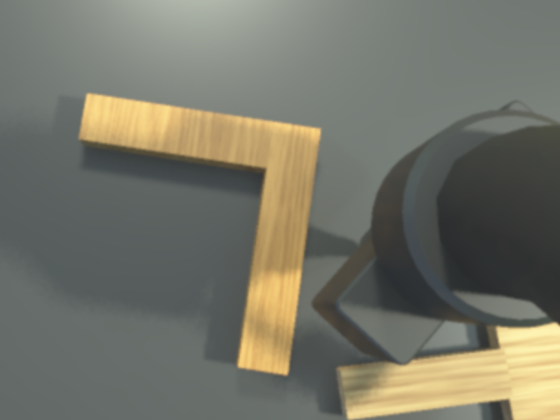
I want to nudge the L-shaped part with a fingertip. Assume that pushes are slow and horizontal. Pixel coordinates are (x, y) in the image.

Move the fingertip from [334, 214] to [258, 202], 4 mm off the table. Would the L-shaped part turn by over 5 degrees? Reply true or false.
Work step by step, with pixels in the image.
In the image, it goes mostly left.
The center of mass is at [233, 196].
The push's line passes through the center of mass.
Pushing left, through the center of mass, slides it with almost no turn.
Answer: false
